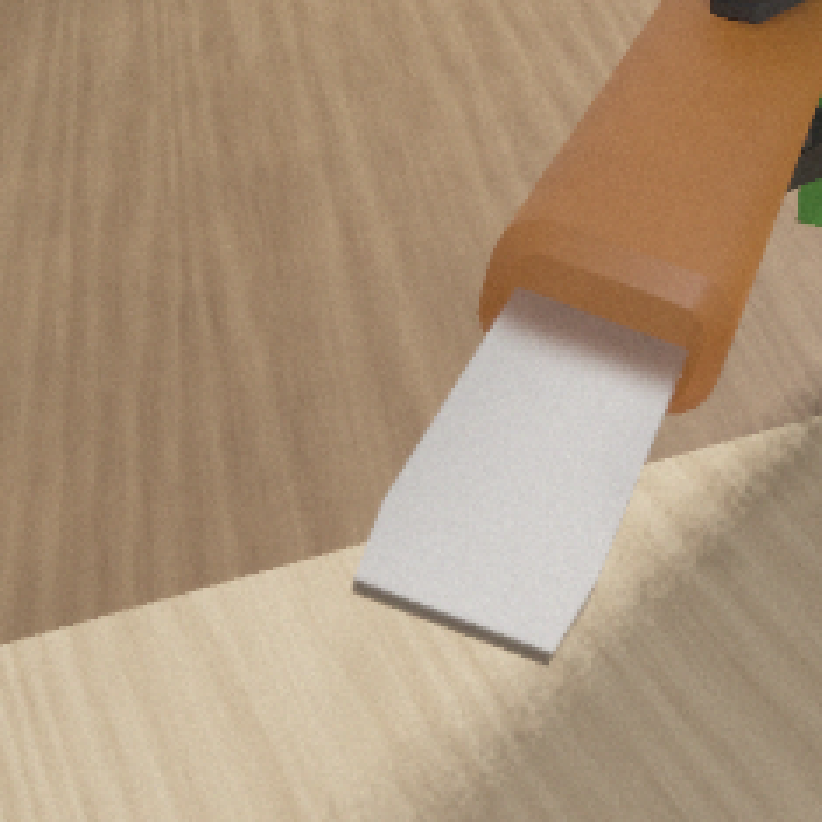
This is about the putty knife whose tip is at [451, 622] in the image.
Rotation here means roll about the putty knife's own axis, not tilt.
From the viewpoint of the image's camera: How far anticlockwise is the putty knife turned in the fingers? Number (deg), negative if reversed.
-17
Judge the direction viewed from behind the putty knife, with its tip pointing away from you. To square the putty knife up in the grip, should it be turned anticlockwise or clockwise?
Clockwise
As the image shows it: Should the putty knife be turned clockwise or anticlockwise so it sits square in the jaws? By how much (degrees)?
Anticlockwise, 17 degrees
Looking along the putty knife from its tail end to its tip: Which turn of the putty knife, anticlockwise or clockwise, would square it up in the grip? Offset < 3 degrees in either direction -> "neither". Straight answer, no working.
Clockwise
